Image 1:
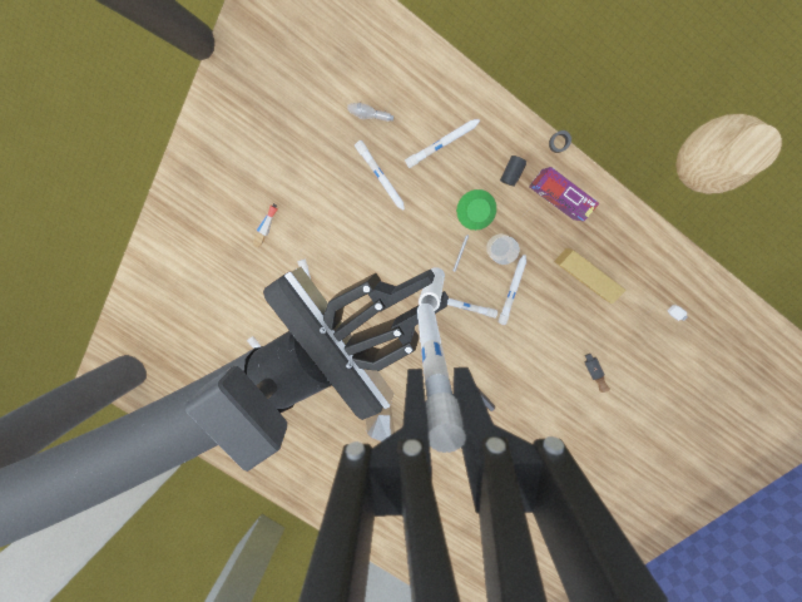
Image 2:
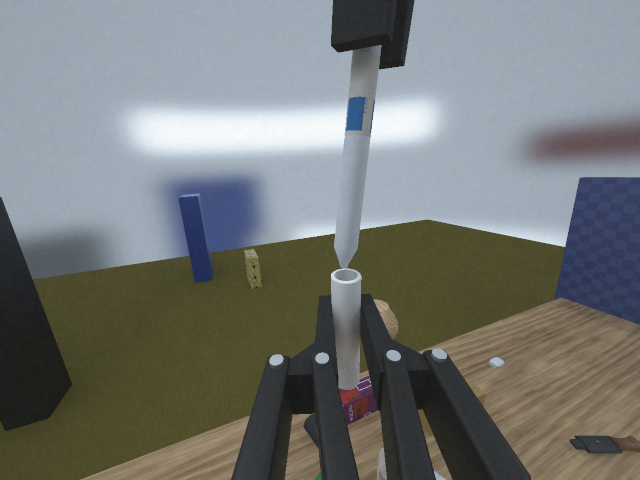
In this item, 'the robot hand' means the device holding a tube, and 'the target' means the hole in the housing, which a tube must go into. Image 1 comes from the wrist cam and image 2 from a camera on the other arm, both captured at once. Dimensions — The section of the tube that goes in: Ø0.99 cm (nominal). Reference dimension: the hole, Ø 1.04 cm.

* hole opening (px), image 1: [429, 302]
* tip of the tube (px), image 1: [424, 305]
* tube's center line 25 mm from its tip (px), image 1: [427, 323]
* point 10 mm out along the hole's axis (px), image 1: [427, 308]
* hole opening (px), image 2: [345, 275]
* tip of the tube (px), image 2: [343, 267]
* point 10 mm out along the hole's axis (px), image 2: [345, 254]
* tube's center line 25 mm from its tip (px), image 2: [349, 209]
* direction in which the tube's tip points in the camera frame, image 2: [-0.08, 0.97, 0.23]
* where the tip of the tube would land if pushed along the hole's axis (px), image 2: [343, 277]
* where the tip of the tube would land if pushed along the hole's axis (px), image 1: [425, 302]

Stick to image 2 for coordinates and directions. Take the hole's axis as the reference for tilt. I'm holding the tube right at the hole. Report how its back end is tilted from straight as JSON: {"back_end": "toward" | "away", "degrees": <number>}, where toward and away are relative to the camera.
{"back_end": "away", "degrees": 8}

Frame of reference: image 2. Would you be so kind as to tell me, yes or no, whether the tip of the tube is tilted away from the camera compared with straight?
No

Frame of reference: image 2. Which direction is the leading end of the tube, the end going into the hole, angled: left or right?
left

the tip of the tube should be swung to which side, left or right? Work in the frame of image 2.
right

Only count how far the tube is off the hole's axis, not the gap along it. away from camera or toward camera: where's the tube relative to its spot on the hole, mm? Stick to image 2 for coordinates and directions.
toward camera, 2.1 mm

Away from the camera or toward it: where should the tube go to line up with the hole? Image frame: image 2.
Away from it

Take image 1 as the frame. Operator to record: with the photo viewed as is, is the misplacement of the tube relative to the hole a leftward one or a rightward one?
Leftward

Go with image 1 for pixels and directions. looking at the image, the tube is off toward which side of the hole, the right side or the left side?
the left side

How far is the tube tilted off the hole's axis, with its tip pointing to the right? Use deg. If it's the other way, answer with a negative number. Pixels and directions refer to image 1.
-10

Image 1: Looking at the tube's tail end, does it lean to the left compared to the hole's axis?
no

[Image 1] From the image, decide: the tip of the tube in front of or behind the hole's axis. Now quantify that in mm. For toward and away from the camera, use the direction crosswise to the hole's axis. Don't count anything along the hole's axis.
behind, 0.6 mm
